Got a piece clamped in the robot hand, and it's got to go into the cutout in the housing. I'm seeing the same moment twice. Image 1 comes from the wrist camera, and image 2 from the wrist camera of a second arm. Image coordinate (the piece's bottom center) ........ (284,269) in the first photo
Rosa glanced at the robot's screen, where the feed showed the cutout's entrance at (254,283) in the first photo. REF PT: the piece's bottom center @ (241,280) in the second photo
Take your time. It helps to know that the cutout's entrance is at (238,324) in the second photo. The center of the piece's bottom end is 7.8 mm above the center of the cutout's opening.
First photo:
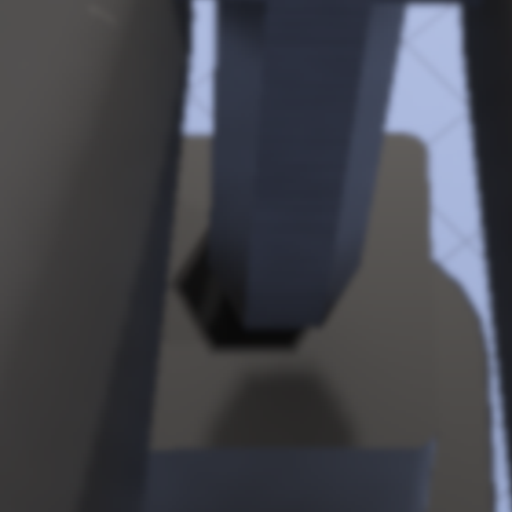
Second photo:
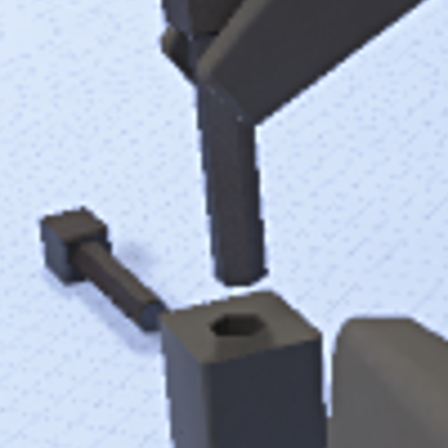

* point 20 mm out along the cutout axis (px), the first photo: (244,161)
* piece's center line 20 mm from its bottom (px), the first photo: (297,137)
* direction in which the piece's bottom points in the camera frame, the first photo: [-0.06, 0.53, 0.84]
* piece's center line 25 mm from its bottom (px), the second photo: (228,151)
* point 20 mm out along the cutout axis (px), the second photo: (230,226)
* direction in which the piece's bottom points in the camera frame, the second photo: [0.14, 0.90, 0.40]
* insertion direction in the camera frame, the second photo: [0.13, 0.88, 0.46]
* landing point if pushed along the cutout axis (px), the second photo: (244,317)
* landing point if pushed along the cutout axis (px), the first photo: (285,312)

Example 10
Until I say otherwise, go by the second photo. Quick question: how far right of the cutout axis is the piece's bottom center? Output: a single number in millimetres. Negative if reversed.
1.2

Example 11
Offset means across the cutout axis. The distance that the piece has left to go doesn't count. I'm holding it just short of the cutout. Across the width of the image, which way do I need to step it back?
To the left.

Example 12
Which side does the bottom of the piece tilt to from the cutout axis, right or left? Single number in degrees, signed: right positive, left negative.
1

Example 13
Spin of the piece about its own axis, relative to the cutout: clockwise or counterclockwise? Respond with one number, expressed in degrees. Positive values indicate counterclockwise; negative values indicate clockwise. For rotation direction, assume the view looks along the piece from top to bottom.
0

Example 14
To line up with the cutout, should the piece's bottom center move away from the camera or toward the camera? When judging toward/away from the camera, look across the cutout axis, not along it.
toward

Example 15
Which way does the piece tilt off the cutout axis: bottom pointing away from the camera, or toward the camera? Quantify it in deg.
toward, 3°

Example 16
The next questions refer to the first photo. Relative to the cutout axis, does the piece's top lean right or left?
right

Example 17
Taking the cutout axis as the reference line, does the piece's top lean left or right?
right
